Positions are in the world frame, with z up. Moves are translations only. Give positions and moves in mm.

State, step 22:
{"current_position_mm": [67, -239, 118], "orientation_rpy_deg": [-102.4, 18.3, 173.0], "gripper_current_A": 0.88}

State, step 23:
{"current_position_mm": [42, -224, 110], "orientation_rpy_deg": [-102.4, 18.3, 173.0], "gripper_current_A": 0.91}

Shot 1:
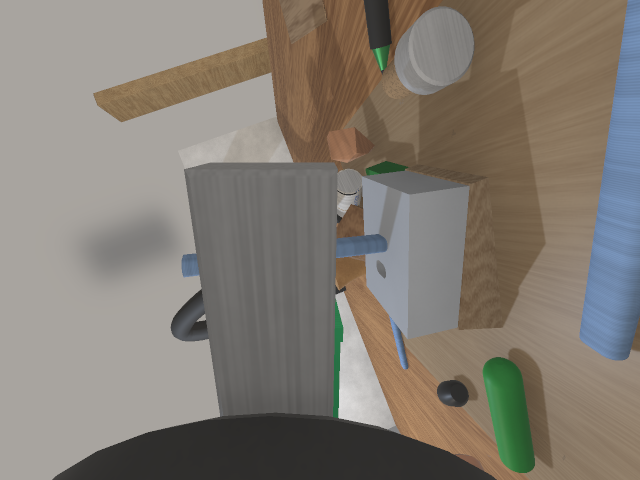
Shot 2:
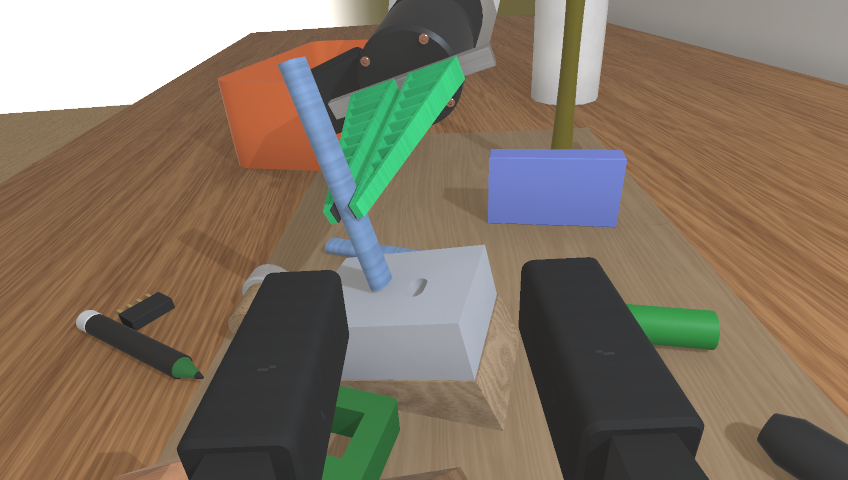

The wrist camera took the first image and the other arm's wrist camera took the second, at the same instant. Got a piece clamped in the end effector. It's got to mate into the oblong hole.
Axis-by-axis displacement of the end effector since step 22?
[-25, 15, -8]
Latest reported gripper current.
0.91 A
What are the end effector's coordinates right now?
[42, -224, 110]
